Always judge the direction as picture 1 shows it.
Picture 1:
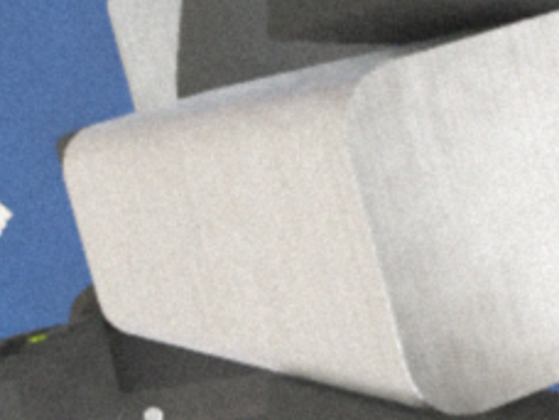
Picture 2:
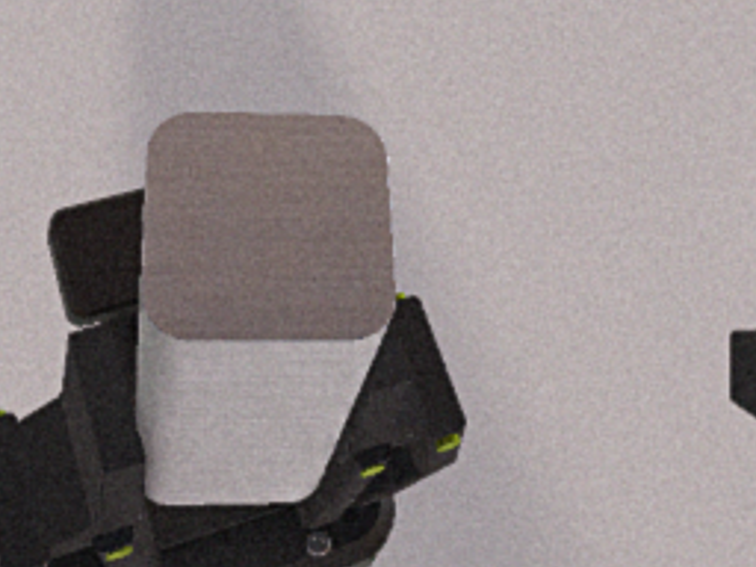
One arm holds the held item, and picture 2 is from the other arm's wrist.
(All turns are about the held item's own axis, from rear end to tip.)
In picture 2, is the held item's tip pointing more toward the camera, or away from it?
toward
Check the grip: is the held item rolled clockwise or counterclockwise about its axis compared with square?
counterclockwise
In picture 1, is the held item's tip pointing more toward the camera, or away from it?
away
